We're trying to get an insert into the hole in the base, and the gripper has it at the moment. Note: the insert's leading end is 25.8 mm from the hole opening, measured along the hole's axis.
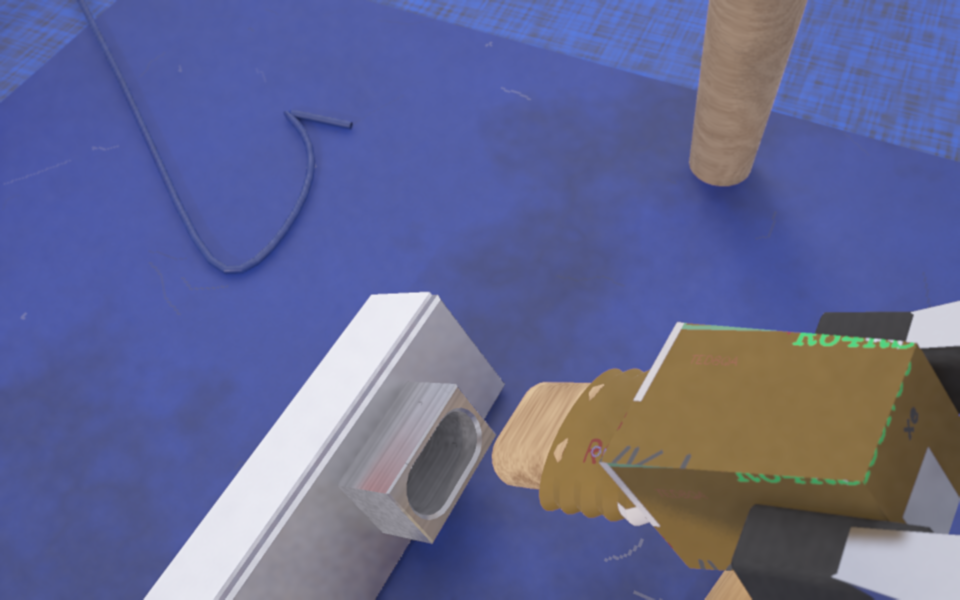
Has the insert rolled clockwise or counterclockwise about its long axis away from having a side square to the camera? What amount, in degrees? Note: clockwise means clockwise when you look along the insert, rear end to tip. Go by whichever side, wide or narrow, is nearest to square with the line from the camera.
clockwise, 36 deg

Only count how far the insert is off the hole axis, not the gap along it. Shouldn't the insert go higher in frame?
No

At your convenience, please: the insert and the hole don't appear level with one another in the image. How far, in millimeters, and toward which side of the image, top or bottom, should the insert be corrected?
Toward the bottom, 7.5 mm
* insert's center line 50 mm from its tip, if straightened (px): x=777, y=455

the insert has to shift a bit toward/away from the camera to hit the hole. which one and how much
away, 5.3 mm

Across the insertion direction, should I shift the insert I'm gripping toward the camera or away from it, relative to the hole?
I should shift it away from the camera.
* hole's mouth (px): x=445, y=462

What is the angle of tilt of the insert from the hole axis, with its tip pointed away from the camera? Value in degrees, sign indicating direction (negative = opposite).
7

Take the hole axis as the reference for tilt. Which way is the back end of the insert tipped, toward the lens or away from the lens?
Toward the lens

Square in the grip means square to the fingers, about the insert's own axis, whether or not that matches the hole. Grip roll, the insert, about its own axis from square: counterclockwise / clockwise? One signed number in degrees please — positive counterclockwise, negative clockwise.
0
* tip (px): x=526, y=432
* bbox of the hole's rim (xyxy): [409, 411, 479, 516]
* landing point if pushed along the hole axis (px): x=431, y=424
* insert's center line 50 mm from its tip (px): x=757, y=450
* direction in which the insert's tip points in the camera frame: [-0.63, 0.06, 0.77]
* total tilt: 7 deg
